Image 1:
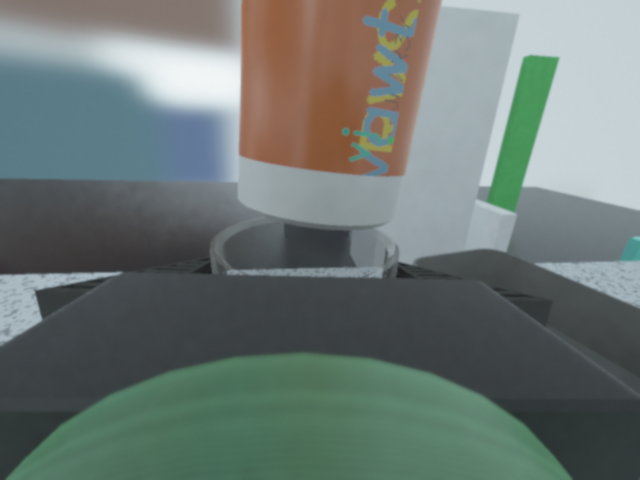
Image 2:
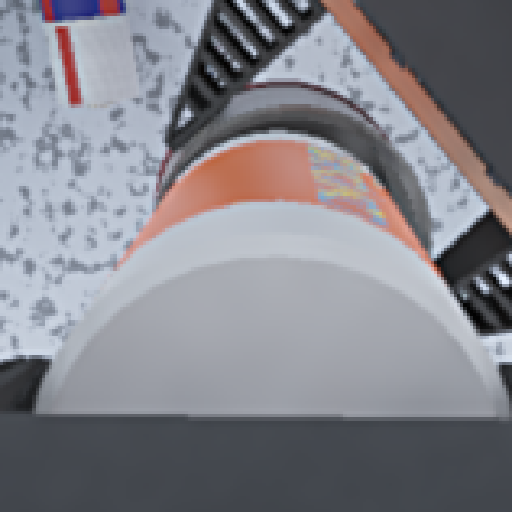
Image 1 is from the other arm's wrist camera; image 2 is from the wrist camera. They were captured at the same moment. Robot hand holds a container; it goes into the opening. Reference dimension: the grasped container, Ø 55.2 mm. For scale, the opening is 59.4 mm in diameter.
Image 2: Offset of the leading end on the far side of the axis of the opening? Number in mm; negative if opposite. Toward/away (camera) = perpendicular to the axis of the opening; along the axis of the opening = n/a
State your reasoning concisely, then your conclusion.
Image 2: leading end at [278, 259], opening at [293, 250]
Image 1: leading end at [317, 206], opening at [306, 239]
Let g be the gap along the axis, d the offset away from image 2's camera, and s the offset to the right in image 2
s ≈ -3.8 mm
In image 2 it looks 1.1 mm out along the axis: 0.28 g + 0.96 d + 0.03 s = 1.1
In image 1 it looks 11.8 mm out along the axis: 0.93 g + 0.17 d - 0.32 s = 11.8
Solving: g = 11.8 mm, d = -2.2 mm
So: -2.2

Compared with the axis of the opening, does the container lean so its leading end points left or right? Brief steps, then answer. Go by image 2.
Leading end at [278, 259]
50 mm back along its center line: [277, 330]
If it were straight, that would be at [295, 342]
The difference has a component of 15.1 px left
At about 5.97 px/mm, that's 15.1 / 5.97 = 2.5 mm
Its rear end leans asin(2.5 / 50) = 3° that way, so its leading end points right
So: Right

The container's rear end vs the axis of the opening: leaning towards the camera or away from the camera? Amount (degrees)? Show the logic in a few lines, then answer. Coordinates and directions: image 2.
If it were straight, the container would be seen about 16° from end-on
It's seen about 14° from end-on
Its rear end leans 16 - 14 = 2° towards the camera, so its leading end points away from the camera
So: Towards, 2°

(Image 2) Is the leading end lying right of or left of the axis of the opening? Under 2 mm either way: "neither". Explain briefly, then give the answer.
Leading end at [278, 259], opening at [293, 250]
Gap along the axis ≈ 11.8 mm
Pushed straight in, it lands at [275, 245]
Its miss has a component of 16.2 px left
Scale that way ≈ 4.32 px/mm
Offset = 16.2 / 4.32 = 3.7 mm
So: Left
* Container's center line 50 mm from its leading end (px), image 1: [336, 44]
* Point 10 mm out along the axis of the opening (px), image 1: [307, 213]
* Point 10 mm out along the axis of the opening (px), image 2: [296, 262]
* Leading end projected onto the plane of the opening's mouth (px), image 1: [316, 237]

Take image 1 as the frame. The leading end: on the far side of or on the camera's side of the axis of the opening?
Far side

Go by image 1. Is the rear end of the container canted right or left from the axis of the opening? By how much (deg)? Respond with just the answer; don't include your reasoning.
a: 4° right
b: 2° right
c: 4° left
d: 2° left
a

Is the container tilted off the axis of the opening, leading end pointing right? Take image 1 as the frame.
No

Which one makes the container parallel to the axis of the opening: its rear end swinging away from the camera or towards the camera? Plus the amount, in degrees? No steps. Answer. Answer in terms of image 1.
Towards, 1°
